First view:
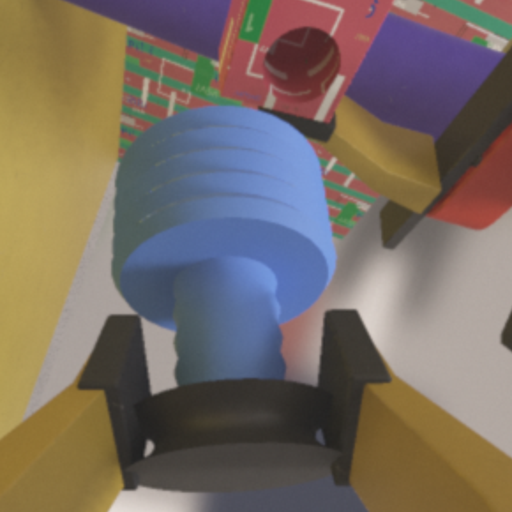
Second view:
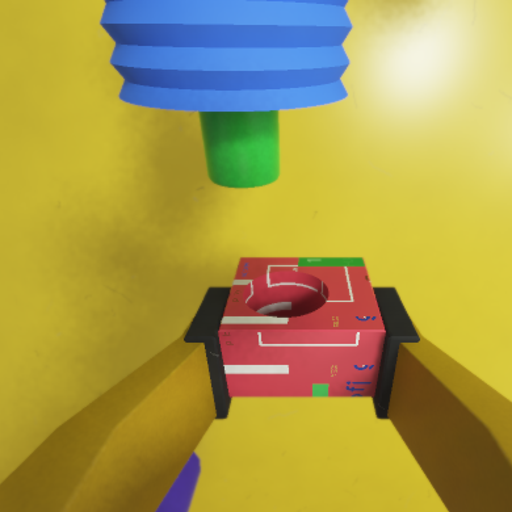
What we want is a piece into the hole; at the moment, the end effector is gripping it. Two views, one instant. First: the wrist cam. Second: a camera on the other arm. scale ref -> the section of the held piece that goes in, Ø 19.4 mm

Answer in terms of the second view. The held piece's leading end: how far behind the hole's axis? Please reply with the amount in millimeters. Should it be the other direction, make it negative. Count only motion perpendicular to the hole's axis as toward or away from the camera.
23.2

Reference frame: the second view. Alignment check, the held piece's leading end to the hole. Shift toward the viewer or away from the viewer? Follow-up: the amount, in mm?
23.2 mm toward

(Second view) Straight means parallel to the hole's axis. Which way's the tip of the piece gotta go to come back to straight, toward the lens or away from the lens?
Toward

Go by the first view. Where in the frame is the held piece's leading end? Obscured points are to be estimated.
(215, 142)

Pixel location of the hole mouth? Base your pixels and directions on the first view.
(301, 67)

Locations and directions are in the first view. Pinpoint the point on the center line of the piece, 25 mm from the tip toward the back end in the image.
(220, 214)

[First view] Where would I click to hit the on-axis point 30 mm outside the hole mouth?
(310, 145)

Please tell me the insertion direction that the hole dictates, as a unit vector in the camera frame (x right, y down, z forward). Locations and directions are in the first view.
[-0.02, -0.91, 0.40]

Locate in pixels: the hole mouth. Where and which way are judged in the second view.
(286, 292)

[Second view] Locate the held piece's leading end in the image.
(244, 176)

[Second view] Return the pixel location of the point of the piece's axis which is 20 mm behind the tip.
(237, 89)

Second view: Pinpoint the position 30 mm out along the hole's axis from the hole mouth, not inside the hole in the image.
(282, 170)

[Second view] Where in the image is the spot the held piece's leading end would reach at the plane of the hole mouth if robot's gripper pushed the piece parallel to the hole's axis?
(251, 253)

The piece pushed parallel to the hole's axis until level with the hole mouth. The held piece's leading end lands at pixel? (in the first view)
(215, 85)

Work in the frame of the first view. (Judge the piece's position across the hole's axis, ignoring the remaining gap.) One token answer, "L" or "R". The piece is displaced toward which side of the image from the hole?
L

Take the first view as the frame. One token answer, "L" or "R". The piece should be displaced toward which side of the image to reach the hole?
R
